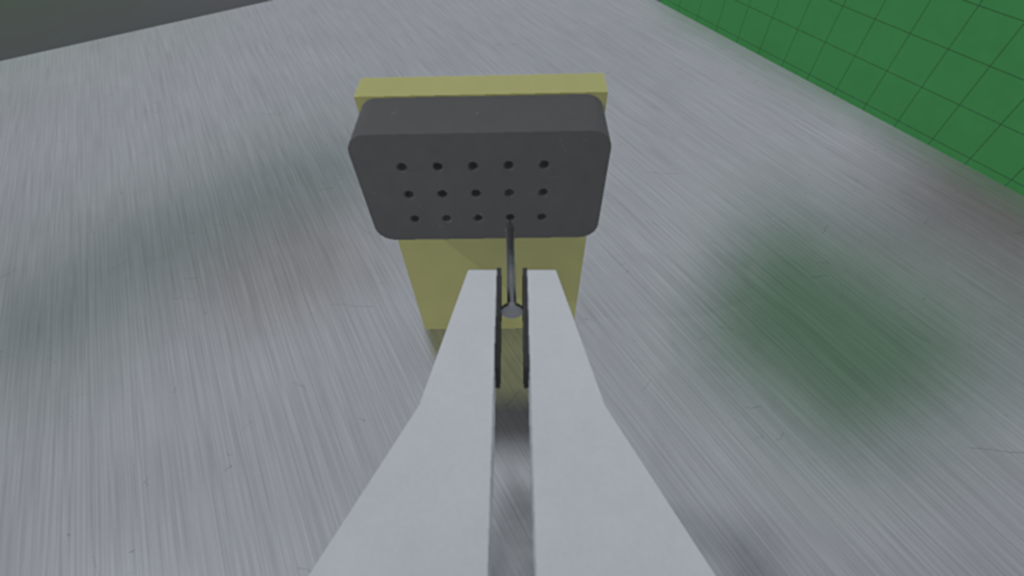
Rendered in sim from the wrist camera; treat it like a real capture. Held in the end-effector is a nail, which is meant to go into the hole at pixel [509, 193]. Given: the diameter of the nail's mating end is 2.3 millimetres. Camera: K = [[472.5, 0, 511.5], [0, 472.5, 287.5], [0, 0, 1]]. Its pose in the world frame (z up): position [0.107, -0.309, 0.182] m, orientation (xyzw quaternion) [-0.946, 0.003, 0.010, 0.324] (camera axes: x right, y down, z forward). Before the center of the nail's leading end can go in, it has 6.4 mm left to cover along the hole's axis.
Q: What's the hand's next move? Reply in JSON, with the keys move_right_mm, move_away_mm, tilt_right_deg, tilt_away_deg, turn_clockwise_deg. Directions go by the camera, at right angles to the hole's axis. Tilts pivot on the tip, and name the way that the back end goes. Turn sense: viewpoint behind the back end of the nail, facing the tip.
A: {"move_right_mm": -0.1, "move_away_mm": -4.1, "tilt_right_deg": -1, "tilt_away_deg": 2, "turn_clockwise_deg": 0}
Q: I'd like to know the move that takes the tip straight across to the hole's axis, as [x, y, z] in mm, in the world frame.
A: [0.0, 0.0, 4.1]
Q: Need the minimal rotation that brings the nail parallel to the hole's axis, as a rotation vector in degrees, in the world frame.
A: [2, 0, -1]
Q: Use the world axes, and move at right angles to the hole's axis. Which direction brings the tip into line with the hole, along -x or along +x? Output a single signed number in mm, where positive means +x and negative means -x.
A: 0.0
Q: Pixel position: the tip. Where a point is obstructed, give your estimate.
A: x=509, y=220
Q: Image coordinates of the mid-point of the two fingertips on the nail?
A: x=511, y=280
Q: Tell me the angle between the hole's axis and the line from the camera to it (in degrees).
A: 41°
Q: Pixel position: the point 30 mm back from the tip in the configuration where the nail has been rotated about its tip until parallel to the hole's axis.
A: x=509, y=308
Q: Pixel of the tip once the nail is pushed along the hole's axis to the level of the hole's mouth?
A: x=509, y=204
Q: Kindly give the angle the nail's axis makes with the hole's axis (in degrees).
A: 3°
